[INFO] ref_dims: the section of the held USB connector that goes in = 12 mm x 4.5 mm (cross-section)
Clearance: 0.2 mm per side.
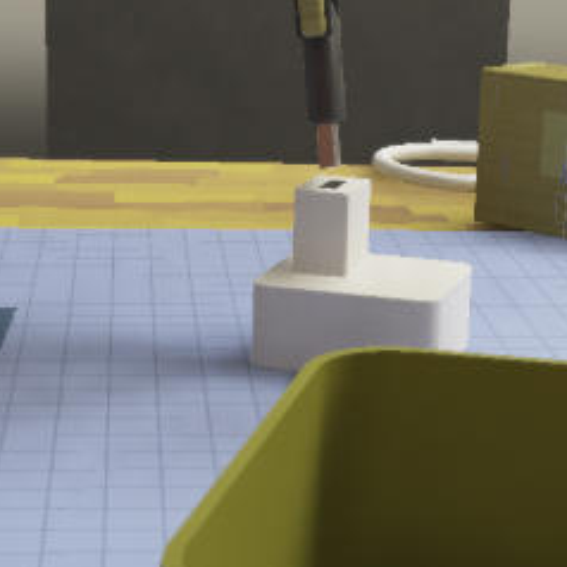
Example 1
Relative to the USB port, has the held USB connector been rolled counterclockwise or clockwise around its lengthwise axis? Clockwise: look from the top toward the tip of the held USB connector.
counterclockwise
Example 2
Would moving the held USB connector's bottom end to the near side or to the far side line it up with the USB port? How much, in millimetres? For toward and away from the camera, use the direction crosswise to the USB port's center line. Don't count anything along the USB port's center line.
Hard to tell from this view: somewhere between 3.0 mm to the near side and 12.0 mm to the far side. I'd look again from closer, or from another side.
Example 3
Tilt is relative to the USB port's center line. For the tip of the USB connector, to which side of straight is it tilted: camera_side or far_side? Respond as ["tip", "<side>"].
["tip", "camera_side"]
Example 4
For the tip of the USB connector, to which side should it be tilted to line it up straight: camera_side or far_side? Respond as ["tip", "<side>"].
["tip", "far_side"]
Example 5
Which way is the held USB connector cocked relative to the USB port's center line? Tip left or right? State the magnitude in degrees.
right, 6 degrees
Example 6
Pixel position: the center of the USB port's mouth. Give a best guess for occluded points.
[333, 184]
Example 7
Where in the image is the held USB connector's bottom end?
[330, 167]
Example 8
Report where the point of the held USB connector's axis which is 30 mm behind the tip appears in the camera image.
[322, 54]
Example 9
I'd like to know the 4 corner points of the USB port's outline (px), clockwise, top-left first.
[317, 187], [330, 179], [348, 181], [335, 189]
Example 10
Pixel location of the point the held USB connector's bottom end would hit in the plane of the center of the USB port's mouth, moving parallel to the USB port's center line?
[329, 184]
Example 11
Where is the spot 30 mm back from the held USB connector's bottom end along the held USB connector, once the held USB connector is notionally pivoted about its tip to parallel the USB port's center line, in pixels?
[333, 55]
